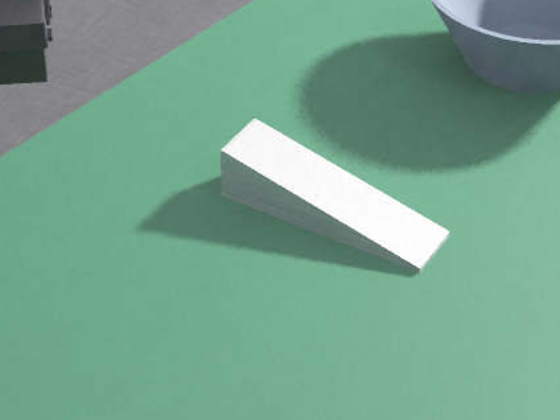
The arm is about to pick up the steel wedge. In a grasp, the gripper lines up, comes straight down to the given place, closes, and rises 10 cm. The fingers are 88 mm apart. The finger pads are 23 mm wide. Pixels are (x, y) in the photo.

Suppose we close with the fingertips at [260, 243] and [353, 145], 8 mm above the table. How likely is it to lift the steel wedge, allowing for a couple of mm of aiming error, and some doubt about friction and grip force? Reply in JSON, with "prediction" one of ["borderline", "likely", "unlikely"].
{"prediction": "likely"}
